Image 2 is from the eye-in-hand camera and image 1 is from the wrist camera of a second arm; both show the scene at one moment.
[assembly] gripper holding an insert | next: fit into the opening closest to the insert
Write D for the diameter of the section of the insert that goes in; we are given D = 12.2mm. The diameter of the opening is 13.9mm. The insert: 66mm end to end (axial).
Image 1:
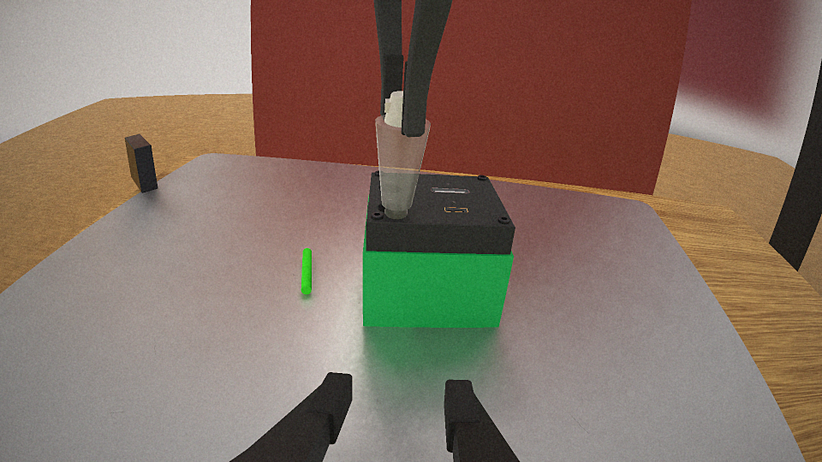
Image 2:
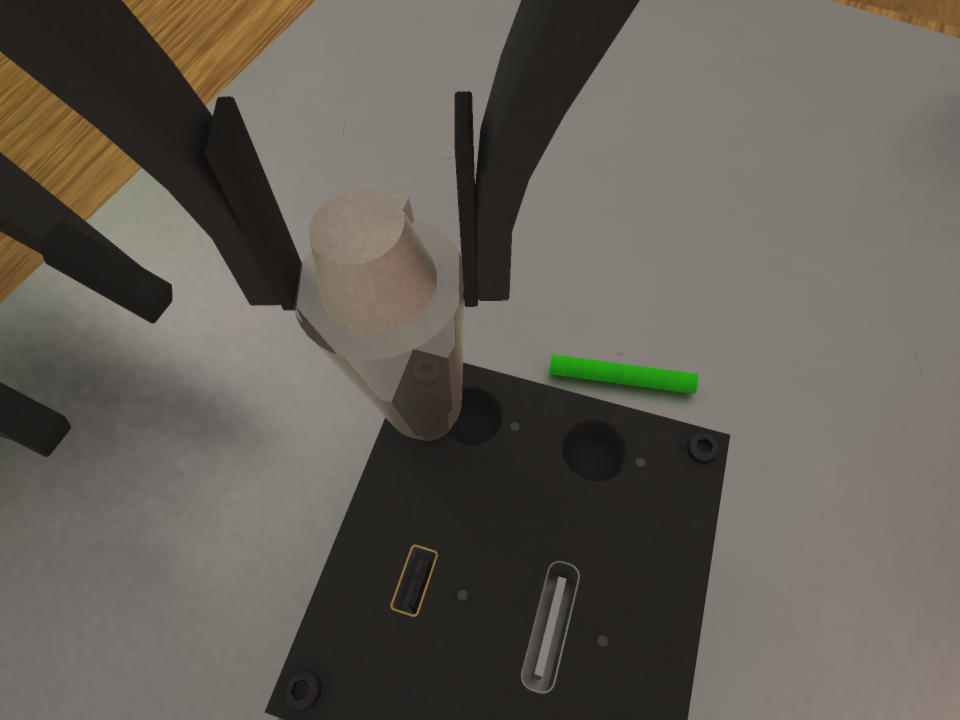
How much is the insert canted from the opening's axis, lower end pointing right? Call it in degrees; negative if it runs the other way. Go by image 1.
-1

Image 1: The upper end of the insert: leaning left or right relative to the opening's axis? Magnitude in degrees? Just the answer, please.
Right, 1 degree

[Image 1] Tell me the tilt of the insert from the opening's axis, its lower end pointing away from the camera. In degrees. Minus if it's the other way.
4

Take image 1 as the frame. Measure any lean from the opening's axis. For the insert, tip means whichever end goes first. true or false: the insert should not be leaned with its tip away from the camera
true

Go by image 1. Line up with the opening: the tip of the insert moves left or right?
Left

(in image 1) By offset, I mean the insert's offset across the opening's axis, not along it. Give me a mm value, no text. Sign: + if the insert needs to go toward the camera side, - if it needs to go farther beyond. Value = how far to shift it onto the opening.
-8.8

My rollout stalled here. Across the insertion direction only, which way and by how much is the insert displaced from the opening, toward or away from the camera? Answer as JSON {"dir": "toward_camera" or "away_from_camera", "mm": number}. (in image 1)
{"dir": "toward_camera", "mm": 8.8}
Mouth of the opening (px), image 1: (390, 207)
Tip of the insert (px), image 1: (396, 213)
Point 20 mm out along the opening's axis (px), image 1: (391, 174)
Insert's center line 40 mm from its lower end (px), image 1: (401, 144)
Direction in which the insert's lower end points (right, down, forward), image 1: [-0.08, 0.85, 0.53]
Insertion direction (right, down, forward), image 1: [-0.06, 0.88, 0.47]
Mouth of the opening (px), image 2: (471, 415)
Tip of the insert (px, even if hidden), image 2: (429, 416)
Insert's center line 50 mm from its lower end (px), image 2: (381, 290)
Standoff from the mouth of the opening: 0.6 mm
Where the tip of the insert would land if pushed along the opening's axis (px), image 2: (429, 417)
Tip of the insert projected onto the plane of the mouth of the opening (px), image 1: (396, 214)
